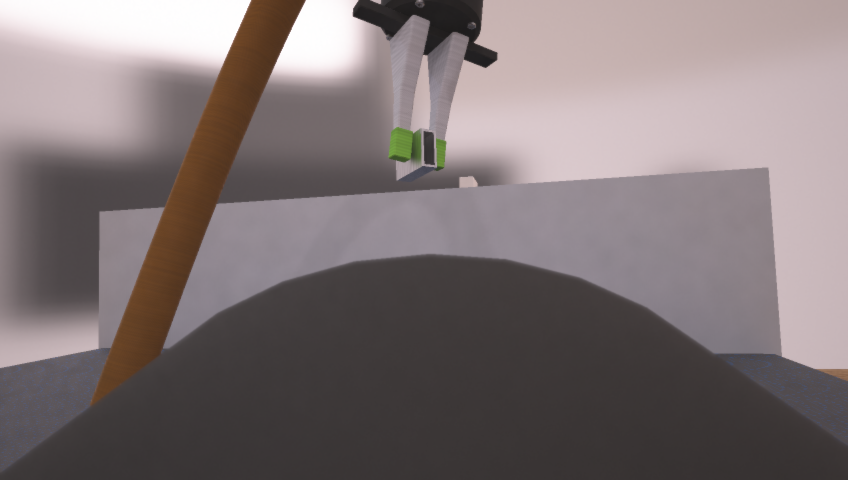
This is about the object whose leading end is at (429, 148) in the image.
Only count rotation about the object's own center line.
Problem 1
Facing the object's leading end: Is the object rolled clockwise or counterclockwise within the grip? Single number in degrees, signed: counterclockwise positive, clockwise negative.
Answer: +7

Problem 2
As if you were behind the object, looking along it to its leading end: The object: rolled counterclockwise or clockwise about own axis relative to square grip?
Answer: Clockwise

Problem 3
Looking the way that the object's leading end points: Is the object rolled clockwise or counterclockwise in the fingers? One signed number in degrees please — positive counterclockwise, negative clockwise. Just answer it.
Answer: -7

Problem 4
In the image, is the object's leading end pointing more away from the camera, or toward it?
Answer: Toward
